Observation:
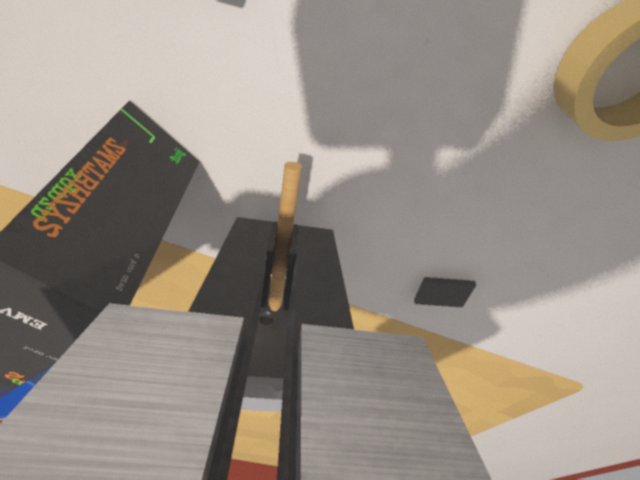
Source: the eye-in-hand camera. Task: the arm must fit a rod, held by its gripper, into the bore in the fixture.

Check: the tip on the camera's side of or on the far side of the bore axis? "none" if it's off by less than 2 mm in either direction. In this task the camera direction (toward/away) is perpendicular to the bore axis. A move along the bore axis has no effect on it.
none

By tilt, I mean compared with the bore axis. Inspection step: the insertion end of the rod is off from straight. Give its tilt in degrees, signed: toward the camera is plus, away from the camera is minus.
2°

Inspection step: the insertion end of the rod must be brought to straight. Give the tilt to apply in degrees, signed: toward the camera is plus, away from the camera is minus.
-2°

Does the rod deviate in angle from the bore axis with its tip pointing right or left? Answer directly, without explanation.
Left

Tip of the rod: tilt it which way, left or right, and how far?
3° to the right
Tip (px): (274, 308)
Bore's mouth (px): (266, 318)
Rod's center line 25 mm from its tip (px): (280, 264)
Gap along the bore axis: 6.0 mm
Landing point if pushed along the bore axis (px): (274, 316)
